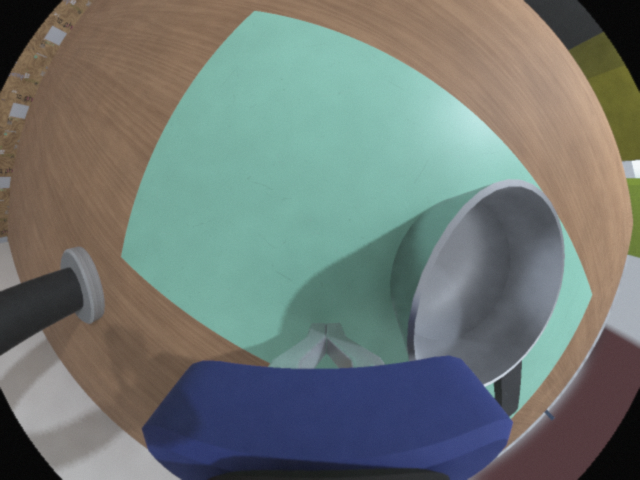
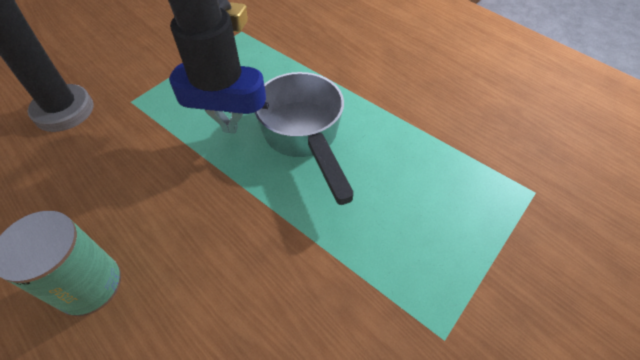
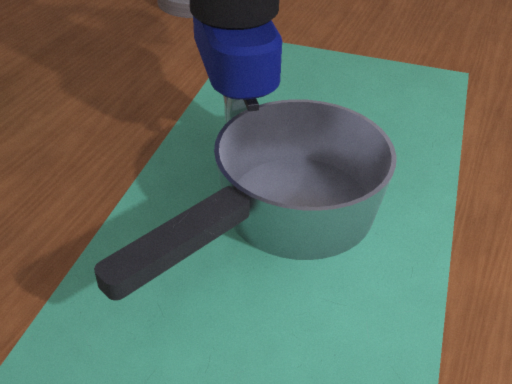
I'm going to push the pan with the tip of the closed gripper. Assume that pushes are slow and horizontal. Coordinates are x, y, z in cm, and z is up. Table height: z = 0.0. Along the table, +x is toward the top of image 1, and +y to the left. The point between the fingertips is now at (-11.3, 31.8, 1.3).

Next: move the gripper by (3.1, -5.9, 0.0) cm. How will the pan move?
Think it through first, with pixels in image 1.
The push goes from (326, 332) to (419, 285).
In image 1, it goes mostly right.
The center of mass is at (478, 292). Projected to the push's height, it's at (472, 288).
The push's line passes above the center of mass.
Pushing right, above the center of mass, turns it clockwise.
Answer: It slides, and turns clockwise by about 15° (seen from above).

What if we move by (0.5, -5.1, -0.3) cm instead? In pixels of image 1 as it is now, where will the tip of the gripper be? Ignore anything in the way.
(401, 320)
